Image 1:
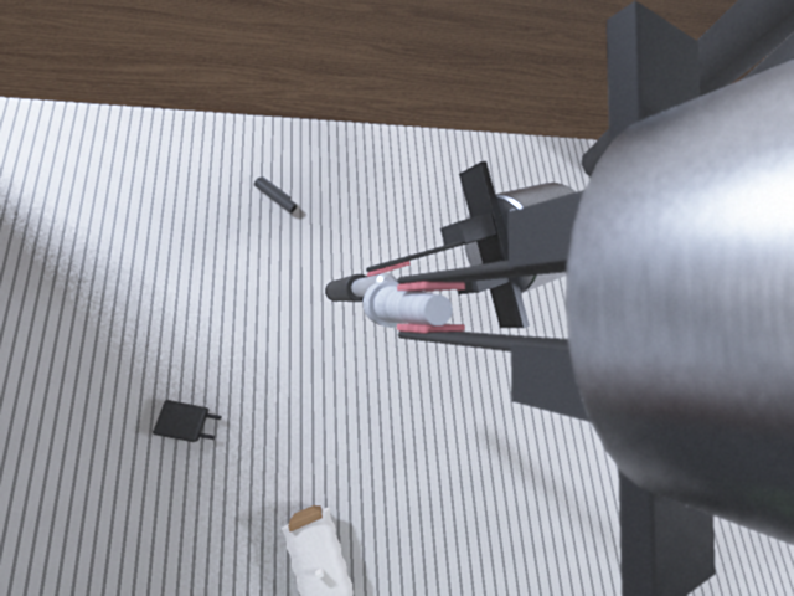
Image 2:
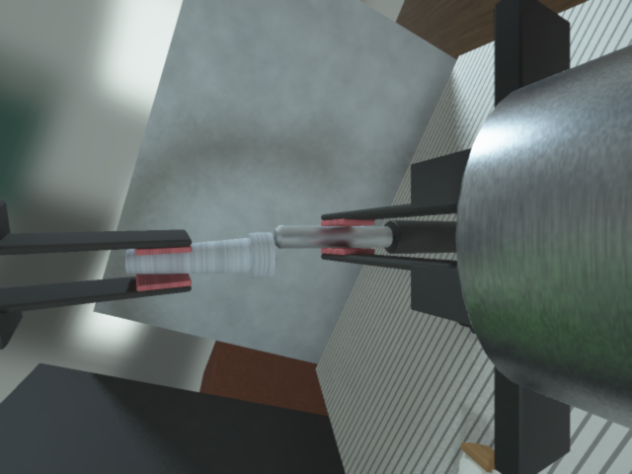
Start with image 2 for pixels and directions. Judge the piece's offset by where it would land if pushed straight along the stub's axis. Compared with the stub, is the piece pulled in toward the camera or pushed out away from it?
Pushed out
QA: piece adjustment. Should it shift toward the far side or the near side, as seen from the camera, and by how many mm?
Near side, 4.8 mm
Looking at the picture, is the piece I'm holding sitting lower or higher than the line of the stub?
lower
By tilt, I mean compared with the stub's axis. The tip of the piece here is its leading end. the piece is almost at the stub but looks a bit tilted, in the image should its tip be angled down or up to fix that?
its tip should be angled down.
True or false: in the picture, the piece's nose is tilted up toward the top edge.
True
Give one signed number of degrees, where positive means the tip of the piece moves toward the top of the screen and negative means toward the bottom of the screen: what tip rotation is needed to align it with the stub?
-2
